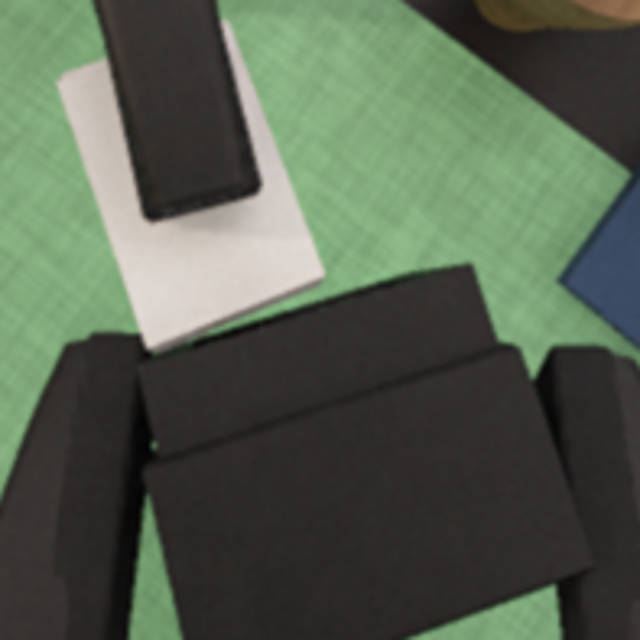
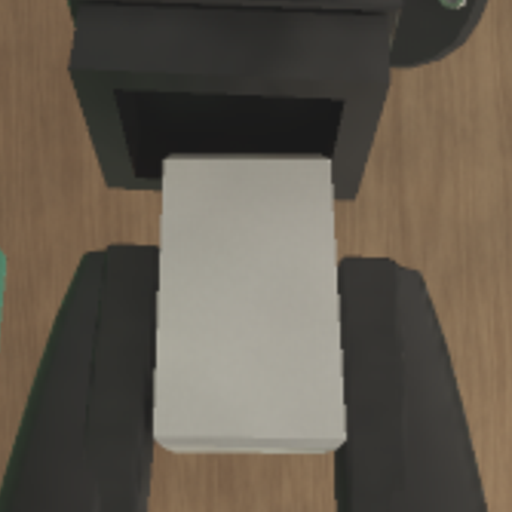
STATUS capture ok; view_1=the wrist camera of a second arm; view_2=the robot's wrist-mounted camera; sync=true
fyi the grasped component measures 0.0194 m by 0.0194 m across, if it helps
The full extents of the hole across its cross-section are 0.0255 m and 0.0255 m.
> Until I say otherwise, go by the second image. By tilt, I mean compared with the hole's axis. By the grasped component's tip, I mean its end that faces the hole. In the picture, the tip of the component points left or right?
left
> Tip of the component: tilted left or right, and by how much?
Left by 3°
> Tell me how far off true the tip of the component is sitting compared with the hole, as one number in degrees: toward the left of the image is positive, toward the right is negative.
3°
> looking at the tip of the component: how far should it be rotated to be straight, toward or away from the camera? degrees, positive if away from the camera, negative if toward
+5°
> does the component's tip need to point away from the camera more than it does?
yes
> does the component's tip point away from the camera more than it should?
no
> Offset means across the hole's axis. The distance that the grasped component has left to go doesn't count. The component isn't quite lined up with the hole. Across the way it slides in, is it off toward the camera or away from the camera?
away
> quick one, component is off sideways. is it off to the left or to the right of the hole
to the right
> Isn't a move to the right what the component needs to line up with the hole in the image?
No
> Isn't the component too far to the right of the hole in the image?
Yes
